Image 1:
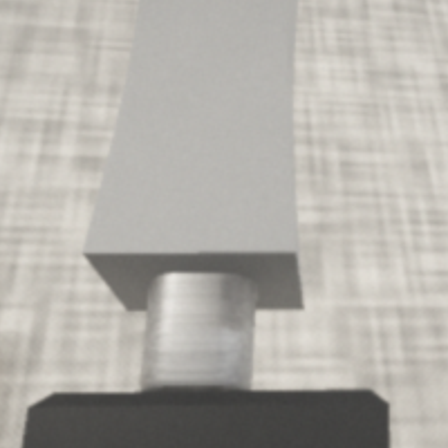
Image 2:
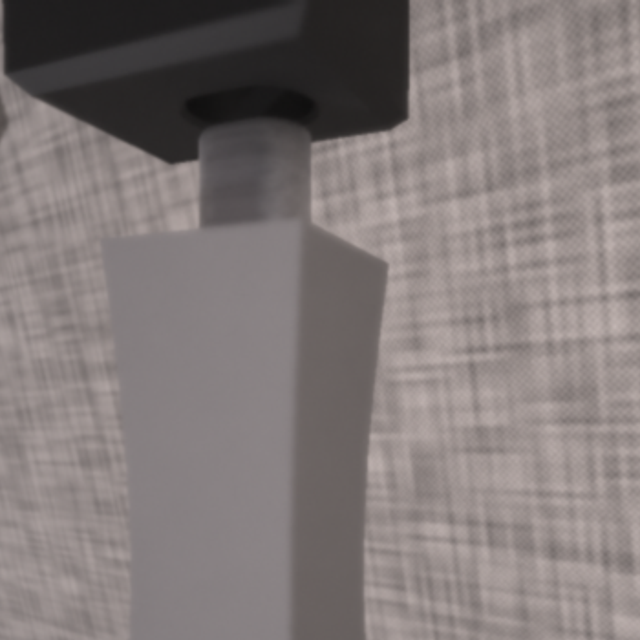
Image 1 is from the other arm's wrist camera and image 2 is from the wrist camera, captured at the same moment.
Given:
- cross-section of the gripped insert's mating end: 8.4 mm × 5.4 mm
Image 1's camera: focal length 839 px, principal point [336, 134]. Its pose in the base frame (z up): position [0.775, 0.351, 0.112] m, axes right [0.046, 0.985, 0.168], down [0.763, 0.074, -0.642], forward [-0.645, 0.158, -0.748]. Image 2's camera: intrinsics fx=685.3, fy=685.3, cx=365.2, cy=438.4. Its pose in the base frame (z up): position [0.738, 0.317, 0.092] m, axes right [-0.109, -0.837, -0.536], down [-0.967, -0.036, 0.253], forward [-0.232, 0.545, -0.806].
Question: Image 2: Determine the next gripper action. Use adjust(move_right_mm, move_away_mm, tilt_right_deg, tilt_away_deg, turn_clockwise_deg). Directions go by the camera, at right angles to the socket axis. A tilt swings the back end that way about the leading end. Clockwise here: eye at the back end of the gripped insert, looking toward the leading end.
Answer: adjust(-0.4, -0.1, 0, 0, 0)

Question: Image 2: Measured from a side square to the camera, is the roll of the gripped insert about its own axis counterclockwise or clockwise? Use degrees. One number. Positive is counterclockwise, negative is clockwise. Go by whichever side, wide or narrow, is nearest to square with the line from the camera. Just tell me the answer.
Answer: +32
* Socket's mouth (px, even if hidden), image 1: [197, 412]
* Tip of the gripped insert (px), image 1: [195, 392]
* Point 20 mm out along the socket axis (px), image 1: [213, 168]
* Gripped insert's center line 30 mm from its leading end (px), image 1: [220, 57]
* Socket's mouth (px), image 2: [249, 112]
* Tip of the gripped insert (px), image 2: [255, 135]
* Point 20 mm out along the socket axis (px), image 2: [250, 390]
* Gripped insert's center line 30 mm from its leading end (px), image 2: [254, 543]
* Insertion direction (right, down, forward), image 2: [0.01, -1.00, -0.06]
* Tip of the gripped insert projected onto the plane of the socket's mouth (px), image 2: [255, 113]
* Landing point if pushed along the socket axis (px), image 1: [194, 413]
